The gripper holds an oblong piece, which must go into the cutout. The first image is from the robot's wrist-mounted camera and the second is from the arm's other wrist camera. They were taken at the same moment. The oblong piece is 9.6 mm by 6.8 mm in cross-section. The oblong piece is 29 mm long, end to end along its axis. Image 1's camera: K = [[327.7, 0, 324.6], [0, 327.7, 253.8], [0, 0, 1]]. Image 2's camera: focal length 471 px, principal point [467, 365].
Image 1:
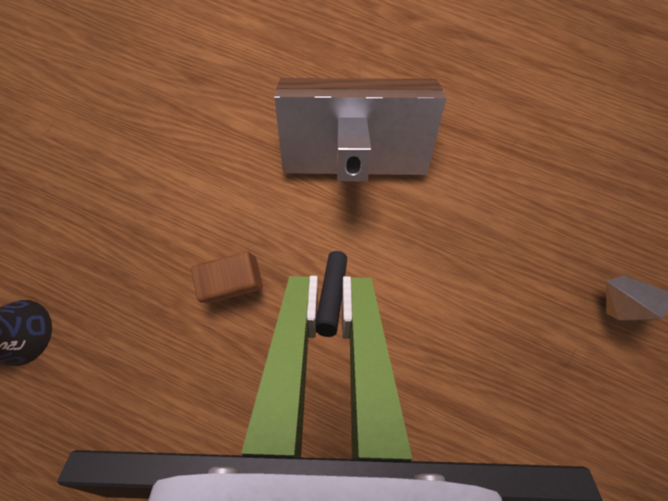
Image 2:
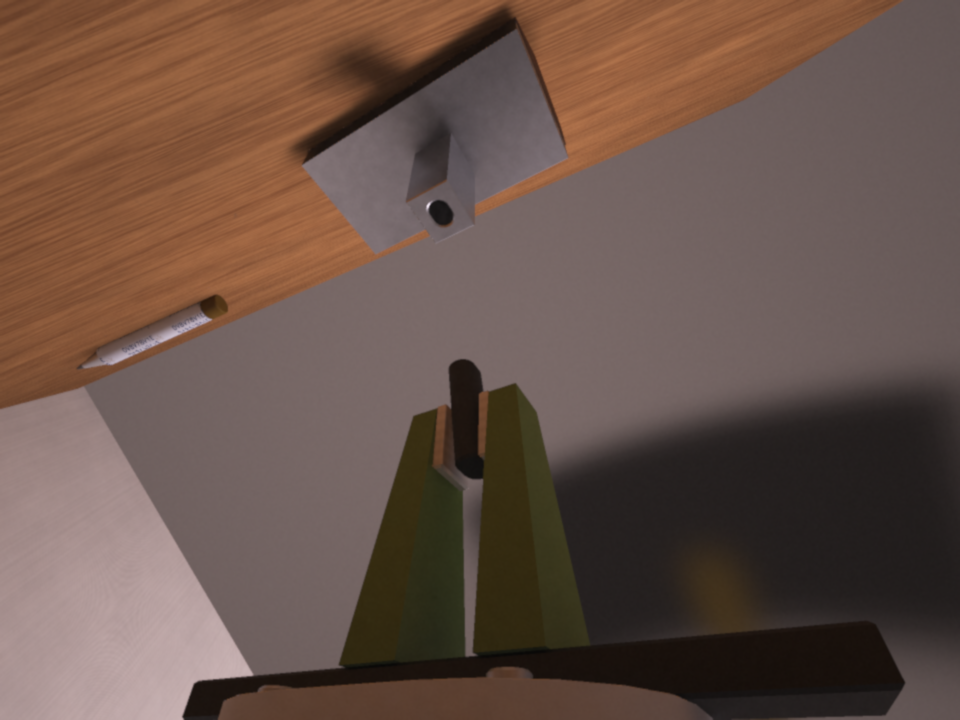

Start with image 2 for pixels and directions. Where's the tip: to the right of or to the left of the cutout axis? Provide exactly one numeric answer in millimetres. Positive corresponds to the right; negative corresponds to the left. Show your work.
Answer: Tip at [464, 371], cutout at [440, 213]
Gap along the axis ≈ 71.5 mm
Pushed straight in, it lands at [468, 215]
Its miss has a component of 27.9 px to the right
Scale that way ≈ 2.87 px/mm
Offset = 27.9 / 2.87 = 9.7 mm
Answer: +9.7
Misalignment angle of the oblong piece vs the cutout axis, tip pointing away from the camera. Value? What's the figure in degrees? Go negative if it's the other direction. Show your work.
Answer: Tip at [464, 371]
20 mm back along its center line: [471, 434]
If it were straight, that would be at [463, 439]
The difference has a component of 4.9 px nearer to the camera
At about 2.5 px/mm, that's 4.9 / 2.5 = 2.0 mm
Its tail end leans asin(2.0 / 20) = 6° that way, so its tip points further from the camera
Answer: +6
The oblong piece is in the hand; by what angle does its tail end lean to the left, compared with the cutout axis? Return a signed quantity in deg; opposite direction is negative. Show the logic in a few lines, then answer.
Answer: Tip at [464, 371]
20 mm back along its center line: [471, 434]
If it were straight, that would be at [463, 439]
The difference has a component of 7.8 px to the right
At about 4.55 px/mm, that's 7.8 / 4.55 = 1.7 mm
Its tail end leans asin(1.7 / 20) = 5° that way, so its tip points to the left
Answer: -5
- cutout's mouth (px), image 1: [353, 166]
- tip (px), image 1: [337, 258]
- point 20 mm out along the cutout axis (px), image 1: [354, 188]
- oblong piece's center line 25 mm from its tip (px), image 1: [327, 319]
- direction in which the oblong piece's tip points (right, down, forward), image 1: [0.15, -0.73, 0.66]
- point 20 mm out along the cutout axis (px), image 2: [437, 247]
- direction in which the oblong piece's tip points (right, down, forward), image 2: [-0.08, -0.69, 0.72]
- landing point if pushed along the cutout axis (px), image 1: [337, 156]
